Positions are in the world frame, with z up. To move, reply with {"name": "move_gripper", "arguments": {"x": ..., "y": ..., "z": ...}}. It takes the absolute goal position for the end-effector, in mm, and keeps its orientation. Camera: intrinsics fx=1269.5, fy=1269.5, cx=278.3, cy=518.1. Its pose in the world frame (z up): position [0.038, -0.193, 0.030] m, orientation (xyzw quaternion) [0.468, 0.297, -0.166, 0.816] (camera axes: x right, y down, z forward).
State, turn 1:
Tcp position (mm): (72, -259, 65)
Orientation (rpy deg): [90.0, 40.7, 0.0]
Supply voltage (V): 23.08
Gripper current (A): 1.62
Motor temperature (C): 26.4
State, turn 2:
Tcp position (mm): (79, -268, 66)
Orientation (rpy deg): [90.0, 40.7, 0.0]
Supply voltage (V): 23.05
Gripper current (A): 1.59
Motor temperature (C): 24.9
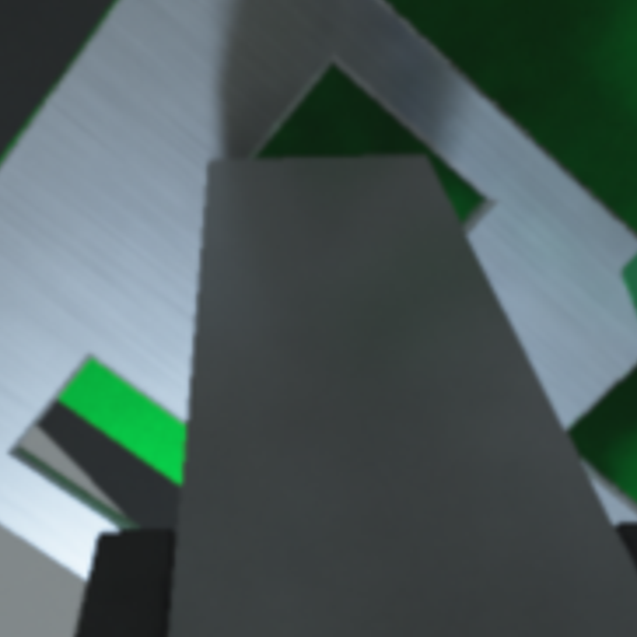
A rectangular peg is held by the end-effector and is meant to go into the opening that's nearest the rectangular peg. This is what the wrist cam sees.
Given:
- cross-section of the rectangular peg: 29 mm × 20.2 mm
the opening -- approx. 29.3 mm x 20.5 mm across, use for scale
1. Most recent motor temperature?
24.9 C
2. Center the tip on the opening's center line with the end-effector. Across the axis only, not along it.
{"name": "move_gripper", "arguments": {"x": 82, "y": -268, "z": 59}}
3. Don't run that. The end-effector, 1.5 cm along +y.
{"name": "move_gripper", "arguments": {"x": 79, "y": -253, "z": 66}}
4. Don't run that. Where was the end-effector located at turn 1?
(72, -259, 65)
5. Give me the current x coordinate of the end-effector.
79
